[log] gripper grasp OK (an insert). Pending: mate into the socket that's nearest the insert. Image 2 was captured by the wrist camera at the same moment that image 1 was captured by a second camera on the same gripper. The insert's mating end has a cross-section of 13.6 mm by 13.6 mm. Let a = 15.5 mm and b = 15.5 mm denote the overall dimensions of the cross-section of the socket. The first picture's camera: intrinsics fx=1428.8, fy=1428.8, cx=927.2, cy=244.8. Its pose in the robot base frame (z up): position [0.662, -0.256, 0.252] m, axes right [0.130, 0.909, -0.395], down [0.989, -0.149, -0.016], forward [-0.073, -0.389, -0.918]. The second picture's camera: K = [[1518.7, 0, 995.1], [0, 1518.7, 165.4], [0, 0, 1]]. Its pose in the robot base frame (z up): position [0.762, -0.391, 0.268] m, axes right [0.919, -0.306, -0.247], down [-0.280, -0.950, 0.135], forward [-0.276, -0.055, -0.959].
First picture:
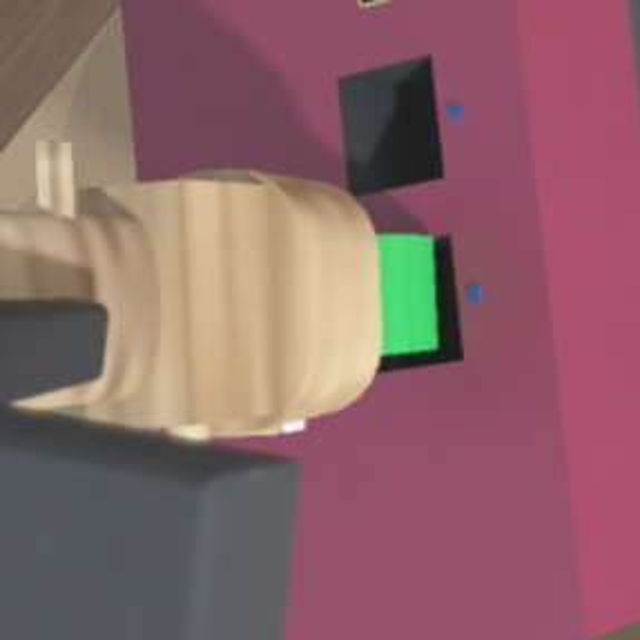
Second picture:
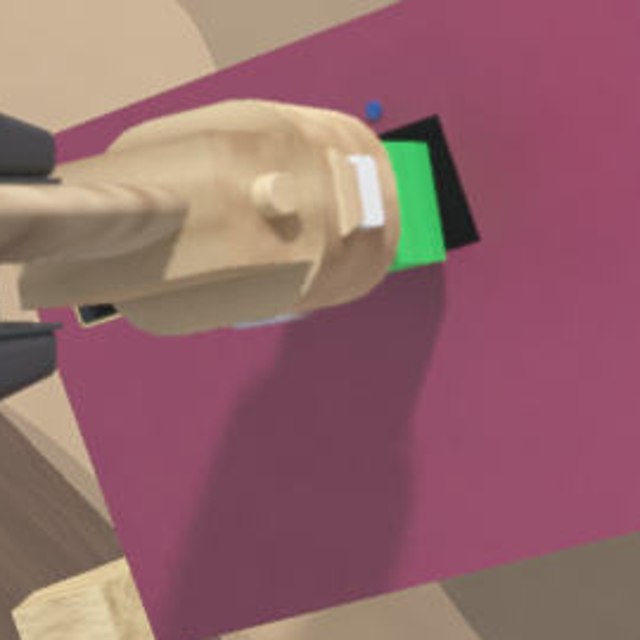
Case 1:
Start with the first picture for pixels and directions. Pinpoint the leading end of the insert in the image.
(388, 294)
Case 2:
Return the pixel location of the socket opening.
(408, 305)
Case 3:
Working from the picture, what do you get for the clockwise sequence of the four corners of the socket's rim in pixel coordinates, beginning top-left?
(354, 252), (450, 233), (464, 360), (367, 375)
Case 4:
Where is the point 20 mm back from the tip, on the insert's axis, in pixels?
(273, 299)
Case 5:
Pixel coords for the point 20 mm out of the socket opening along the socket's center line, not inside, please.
(275, 309)
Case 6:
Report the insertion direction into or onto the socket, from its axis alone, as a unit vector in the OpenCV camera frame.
[0.40, 0.02, 0.92]
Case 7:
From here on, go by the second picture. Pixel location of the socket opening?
(404, 195)
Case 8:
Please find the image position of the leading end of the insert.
(388, 212)
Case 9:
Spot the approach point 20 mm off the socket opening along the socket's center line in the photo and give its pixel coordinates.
(285, 225)
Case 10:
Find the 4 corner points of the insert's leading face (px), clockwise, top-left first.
(332, 168), (426, 146), (445, 257), (350, 277)
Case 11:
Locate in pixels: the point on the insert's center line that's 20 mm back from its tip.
(263, 216)
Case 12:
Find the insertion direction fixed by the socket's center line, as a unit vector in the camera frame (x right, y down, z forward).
[0.25, -0.14, 0.96]
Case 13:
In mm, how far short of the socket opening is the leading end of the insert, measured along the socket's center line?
1.8 mm
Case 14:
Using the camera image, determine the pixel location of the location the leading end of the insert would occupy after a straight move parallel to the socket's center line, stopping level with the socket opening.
(398, 209)
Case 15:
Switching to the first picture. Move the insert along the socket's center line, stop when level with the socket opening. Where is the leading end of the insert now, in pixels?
(399, 294)
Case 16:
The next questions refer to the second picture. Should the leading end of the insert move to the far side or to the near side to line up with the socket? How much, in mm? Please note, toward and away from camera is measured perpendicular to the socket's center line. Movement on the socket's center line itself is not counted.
1.4 mm to the near side
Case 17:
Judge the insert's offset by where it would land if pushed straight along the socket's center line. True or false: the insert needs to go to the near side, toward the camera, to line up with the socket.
True
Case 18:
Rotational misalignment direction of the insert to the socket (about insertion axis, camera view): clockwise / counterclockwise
clockwise
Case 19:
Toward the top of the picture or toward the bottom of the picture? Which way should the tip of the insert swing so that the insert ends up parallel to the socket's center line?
Up
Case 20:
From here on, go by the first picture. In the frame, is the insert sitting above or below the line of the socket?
Above
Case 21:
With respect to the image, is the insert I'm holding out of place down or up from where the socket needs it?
up
